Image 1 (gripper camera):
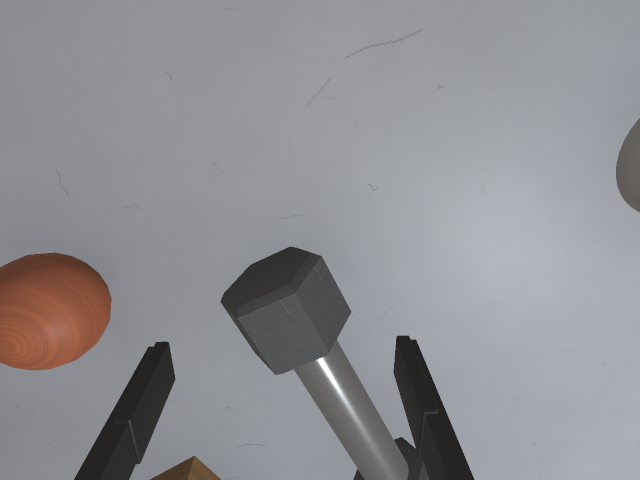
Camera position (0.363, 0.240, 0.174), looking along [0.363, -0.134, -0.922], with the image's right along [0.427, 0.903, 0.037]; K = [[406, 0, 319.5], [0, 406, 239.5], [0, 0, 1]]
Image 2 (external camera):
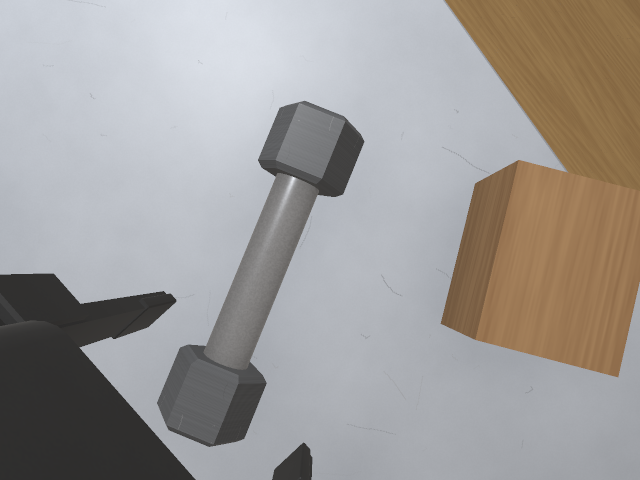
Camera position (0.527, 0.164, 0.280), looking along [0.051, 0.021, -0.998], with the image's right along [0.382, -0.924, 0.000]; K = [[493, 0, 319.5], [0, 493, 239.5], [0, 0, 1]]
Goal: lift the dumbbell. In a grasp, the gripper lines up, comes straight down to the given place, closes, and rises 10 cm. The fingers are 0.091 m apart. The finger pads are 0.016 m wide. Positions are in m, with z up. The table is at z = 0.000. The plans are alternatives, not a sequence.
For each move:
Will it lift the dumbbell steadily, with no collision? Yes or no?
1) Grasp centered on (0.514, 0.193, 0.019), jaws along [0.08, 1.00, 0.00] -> Yes
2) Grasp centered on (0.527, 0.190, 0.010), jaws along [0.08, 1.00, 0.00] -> Yes
